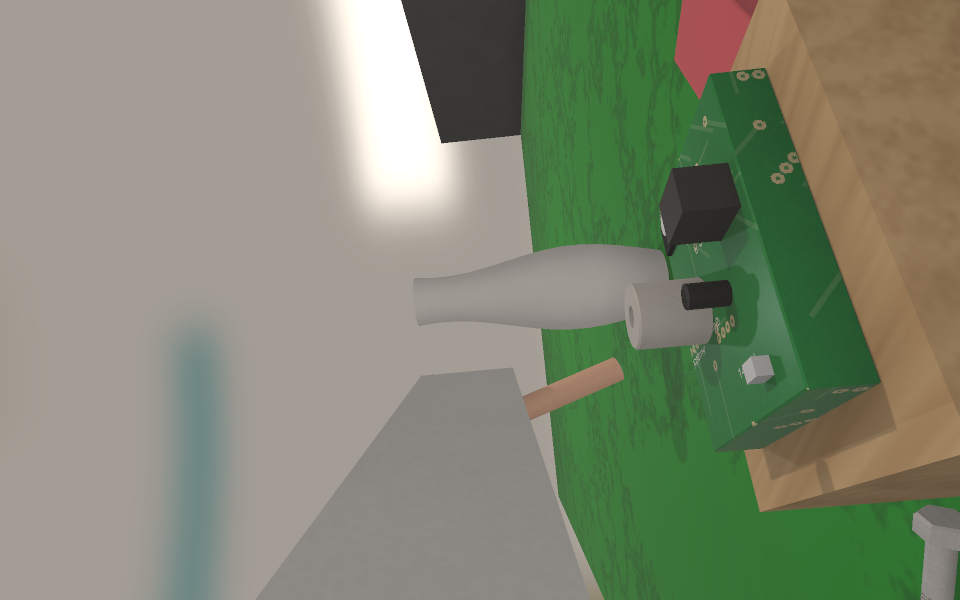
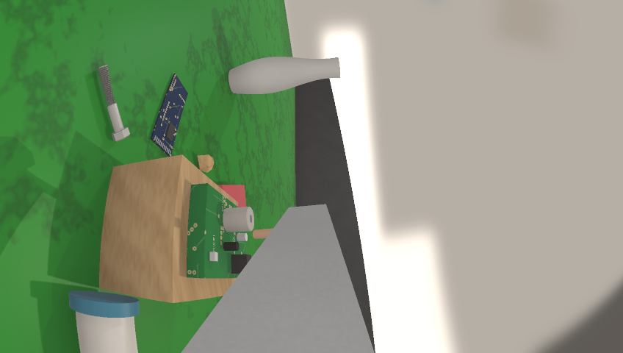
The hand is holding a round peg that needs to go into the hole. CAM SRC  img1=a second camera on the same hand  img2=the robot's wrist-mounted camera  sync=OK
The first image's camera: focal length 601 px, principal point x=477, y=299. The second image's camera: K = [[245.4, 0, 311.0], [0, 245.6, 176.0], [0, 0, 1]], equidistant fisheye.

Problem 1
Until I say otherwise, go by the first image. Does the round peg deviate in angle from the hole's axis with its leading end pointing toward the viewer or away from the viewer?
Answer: Away
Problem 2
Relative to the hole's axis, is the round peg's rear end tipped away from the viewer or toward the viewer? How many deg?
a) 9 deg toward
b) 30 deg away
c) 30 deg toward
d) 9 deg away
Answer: a
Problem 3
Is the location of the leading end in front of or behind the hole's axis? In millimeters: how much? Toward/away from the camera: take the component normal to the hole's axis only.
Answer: 14.5 mm in front
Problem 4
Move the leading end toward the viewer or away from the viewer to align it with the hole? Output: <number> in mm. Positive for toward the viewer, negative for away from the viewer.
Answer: -14.5
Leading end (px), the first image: x=617, y=368
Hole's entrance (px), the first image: x=631, y=317
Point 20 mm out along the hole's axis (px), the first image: x=527, y=326
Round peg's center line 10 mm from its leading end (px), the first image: x=563, y=392
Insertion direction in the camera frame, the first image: [0.99, -0.09, -0.04]
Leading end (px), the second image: x=255, y=234
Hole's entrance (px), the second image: x=250, y=218
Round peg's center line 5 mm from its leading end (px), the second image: x=264, y=233
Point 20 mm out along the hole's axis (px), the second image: x=288, y=216
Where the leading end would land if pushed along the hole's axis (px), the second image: x=242, y=235
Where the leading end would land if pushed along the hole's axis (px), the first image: x=655, y=365
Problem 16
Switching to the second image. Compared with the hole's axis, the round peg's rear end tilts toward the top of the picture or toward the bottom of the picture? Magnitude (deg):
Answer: 2 deg up
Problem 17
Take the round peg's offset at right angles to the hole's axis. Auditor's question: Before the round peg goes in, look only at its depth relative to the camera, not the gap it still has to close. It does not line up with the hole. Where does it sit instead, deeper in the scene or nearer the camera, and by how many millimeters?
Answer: Nearer the camera, 15.2 mm
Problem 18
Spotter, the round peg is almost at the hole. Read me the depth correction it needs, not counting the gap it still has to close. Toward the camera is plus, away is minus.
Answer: -15.2 mm
